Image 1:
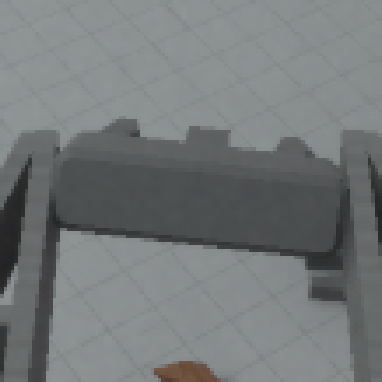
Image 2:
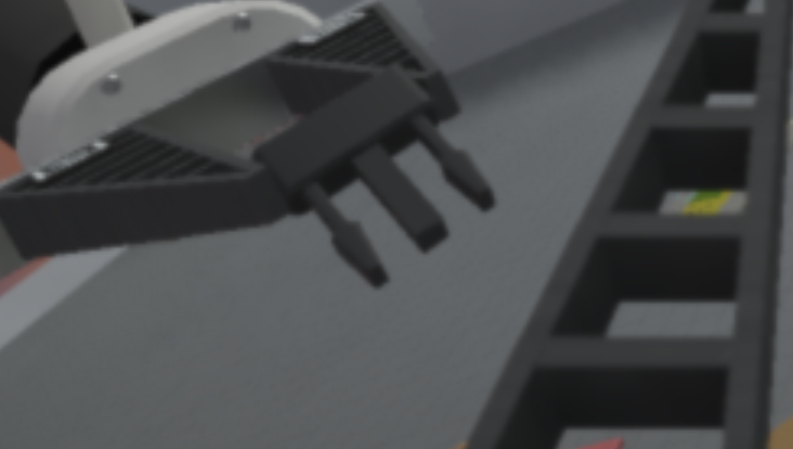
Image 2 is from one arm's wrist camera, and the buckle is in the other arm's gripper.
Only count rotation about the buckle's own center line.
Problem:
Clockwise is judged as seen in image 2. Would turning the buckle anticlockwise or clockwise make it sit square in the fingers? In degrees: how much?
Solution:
clockwise, 6.2 degrees
